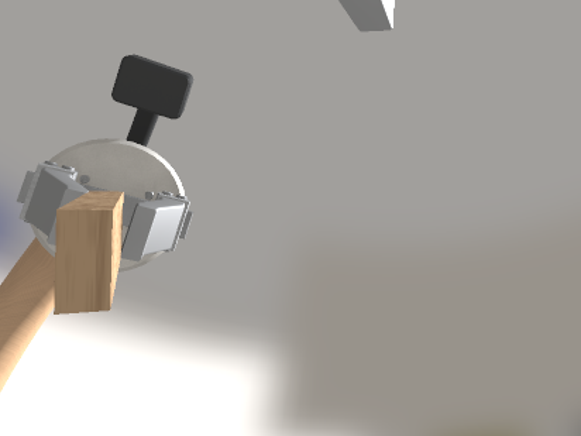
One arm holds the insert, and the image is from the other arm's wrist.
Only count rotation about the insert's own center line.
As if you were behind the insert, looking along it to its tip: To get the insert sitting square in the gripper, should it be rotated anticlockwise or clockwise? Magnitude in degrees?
15 degrees anticlockwise

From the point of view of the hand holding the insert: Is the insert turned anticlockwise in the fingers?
no

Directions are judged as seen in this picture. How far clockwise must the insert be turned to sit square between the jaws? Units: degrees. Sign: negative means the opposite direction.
15
